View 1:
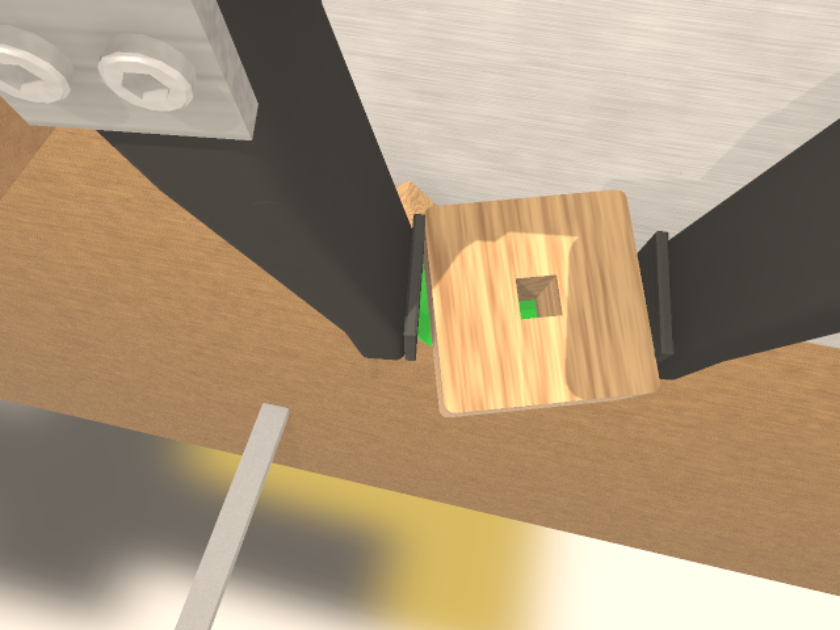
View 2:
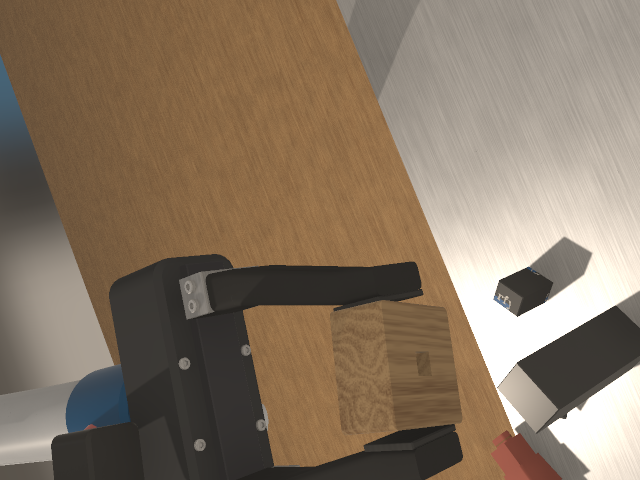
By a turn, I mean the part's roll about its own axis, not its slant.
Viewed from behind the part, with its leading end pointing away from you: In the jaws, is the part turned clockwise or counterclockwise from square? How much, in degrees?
10° counterclockwise
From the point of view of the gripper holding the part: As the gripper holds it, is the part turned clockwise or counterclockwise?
Counterclockwise
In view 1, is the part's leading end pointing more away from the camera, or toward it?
Away
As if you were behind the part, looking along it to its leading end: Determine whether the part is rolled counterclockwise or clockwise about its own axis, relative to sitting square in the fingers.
Counterclockwise
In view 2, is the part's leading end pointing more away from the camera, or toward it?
Toward
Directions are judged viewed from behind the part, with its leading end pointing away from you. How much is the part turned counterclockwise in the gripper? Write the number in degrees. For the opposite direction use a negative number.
+10
